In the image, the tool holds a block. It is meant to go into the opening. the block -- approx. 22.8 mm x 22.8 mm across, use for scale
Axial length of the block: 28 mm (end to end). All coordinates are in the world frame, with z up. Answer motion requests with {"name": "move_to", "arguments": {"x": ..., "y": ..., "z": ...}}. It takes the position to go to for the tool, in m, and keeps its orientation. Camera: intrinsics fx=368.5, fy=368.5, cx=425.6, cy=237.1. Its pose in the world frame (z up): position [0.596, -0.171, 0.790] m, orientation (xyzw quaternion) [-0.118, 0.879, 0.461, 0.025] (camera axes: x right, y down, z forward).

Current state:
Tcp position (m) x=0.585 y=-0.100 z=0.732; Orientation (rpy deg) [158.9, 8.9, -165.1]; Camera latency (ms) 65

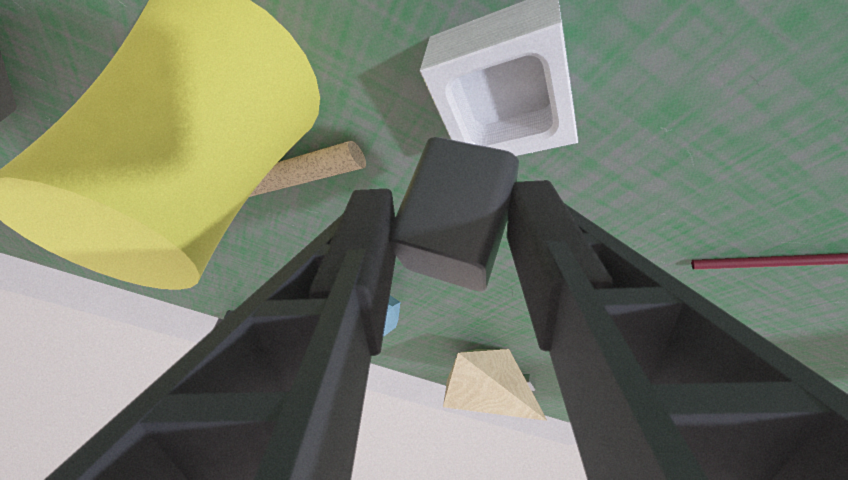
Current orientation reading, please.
[158.9, 8.9, -165.1]
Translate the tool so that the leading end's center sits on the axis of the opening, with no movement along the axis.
{"name": "move_to", "arguments": {"x": 0.581, "y": -0.108, "z": 0.732}}
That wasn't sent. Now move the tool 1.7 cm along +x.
{"name": "move_to", "arguments": {"x": 0.602, "y": -0.100, "z": 0.732}}
